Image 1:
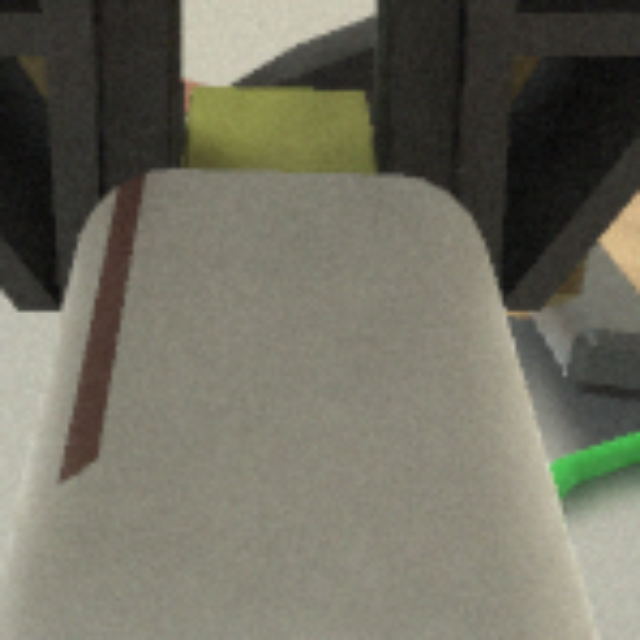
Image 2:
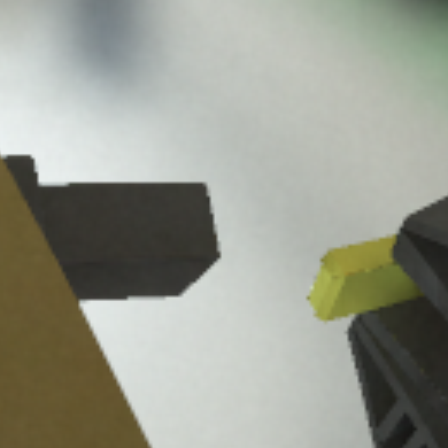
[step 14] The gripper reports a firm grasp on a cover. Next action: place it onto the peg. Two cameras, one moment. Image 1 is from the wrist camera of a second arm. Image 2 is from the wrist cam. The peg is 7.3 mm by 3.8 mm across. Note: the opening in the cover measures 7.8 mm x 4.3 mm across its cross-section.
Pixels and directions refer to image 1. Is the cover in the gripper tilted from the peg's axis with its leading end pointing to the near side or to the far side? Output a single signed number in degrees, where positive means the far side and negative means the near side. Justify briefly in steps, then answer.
Leading end at (286, 253)
50 mm back along its center line: (337, 129)
If it were straight, that would be at (280, 31)
The difference has a component of 97.5 px to the far side
At about 14.86 px/mm, that's 97.5 / 14.86 = 6.6 mm
Its rear end leans asin(6.6 / 50) = 8° that way, so its leading end points to the near side
So: -8

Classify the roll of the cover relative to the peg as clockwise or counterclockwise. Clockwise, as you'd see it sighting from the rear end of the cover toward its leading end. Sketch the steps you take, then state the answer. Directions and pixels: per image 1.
Across its leading end, its midline runs from (170, 297) to (404, 209)
Matched to the peg, that would run from (162, 248) to (412, 259)
So it's rolled about 23° clockwise
So: clockwise

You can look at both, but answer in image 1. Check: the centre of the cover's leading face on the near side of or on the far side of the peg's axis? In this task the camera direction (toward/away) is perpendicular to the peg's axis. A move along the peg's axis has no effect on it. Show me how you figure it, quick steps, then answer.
Image 1: leading end at (286, 253), peg at (276, 127)
Image 2: leading end at (193, 241), peg at (319, 288)
Let g be the gap along the axis, d the offset away from image 1's camera, and s the offset to the right in image 1
s ≈ 0.3 mm
In image 1 it looks -5.9 mm out along the axis: 0.24 g - 0.97 d + 0.01 s = -5.9
In image 2 it looks 11.6 mm out along the axis: 0.85 g + 0.28 d - 0.45 s = 11.6
Solving: g = 10.9 mm, d = 8.8 mm
So: far side

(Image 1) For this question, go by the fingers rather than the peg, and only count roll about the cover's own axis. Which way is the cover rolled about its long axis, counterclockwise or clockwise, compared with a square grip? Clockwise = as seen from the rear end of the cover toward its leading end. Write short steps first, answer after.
Across its leading end, its midline runs from (170, 297) to (404, 209)
Square in the fingers, that would run from (162, 258) to (412, 248)
So it's rolled about 18° clockwise
So: clockwise

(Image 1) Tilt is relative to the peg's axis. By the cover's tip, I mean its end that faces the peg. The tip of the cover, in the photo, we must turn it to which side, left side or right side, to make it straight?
right

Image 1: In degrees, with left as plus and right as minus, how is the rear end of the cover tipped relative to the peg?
-4°
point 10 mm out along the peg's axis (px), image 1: (275, 73)
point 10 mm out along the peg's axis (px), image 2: (236, 308)
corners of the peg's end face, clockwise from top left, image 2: (321, 255), (335, 277), (316, 320), (303, 298)
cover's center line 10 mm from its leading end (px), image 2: (102, 243)
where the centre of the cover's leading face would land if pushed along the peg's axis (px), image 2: (282, 223)
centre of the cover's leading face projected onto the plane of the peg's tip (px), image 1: (289, 328)
